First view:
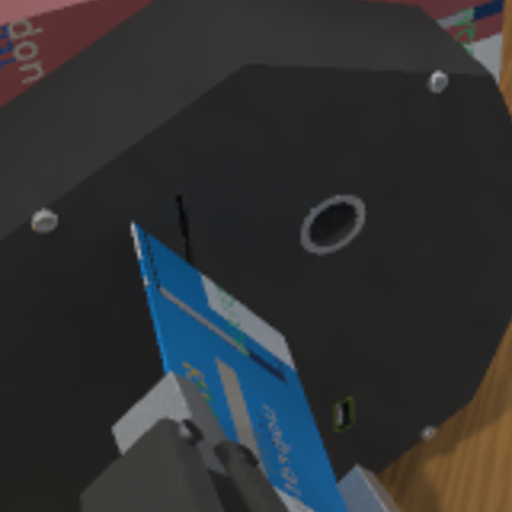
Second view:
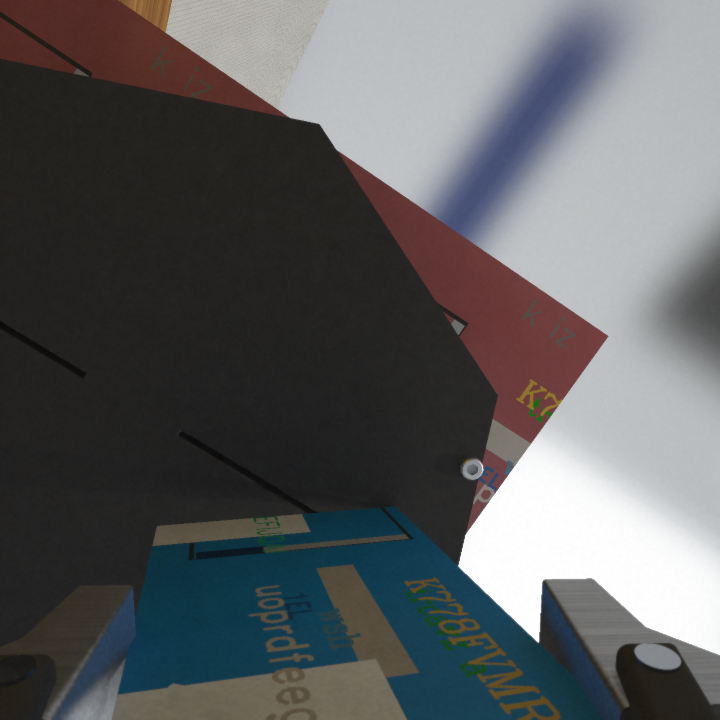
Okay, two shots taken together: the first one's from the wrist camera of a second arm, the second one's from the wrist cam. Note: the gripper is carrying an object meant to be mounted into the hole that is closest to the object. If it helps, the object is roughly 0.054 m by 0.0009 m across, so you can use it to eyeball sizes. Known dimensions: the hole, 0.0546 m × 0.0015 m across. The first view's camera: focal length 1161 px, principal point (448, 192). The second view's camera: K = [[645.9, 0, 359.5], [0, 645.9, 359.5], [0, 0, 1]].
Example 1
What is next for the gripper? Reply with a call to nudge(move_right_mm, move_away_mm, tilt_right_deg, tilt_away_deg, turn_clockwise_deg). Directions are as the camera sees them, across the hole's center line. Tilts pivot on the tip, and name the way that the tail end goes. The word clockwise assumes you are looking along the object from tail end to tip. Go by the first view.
nudge(-3.0, 1.8, 10, 9, 33)

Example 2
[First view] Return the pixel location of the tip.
(211, 283)

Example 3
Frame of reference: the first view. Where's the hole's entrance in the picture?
(194, 279)

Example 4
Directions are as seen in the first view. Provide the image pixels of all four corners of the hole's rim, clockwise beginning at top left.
(177, 200), (183, 198), (208, 349), (203, 351)

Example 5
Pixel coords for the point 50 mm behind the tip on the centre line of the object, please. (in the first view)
(257, 431)

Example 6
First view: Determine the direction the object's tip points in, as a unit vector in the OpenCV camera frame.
[-0.34, -0.55, 0.76]

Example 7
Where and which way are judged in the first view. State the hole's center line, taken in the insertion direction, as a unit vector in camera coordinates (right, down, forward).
[-0.53, -0.58, 0.62]

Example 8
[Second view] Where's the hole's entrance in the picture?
(279, 493)

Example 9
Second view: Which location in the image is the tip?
(281, 517)

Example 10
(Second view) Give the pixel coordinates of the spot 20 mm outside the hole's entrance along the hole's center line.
(270, 530)

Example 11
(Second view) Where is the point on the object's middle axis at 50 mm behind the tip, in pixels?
(319, 612)

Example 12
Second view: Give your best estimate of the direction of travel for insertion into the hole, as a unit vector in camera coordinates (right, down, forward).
[-0.03, -0.17, 0.98]

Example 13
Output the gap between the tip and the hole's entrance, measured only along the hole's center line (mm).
5.7 mm

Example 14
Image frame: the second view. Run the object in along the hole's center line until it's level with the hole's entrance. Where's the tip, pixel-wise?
(283, 507)

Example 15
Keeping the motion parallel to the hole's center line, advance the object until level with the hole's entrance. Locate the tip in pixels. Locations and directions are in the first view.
(202, 268)

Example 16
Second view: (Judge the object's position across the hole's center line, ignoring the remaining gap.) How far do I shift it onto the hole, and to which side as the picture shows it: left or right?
1.6 mm to the left

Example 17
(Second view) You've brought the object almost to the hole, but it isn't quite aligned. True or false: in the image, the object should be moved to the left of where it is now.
True
